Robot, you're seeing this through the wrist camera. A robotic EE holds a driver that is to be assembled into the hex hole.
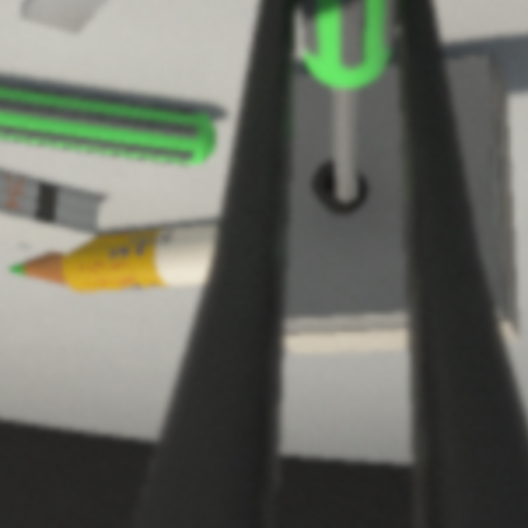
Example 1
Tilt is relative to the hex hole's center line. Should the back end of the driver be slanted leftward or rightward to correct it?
It should be slanted leftward.
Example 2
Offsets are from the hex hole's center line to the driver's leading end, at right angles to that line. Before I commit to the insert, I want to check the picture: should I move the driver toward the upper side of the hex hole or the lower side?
Move it toward the upper side in the picture.
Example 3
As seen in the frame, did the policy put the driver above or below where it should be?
Below
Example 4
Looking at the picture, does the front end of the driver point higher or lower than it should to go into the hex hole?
higher
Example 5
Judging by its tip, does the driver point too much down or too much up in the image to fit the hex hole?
up
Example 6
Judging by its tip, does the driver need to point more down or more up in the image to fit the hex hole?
down
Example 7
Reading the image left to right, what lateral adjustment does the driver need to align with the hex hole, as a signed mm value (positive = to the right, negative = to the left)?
-4 mm
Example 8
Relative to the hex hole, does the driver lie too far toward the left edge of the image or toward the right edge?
It lies too far toward the right edge.
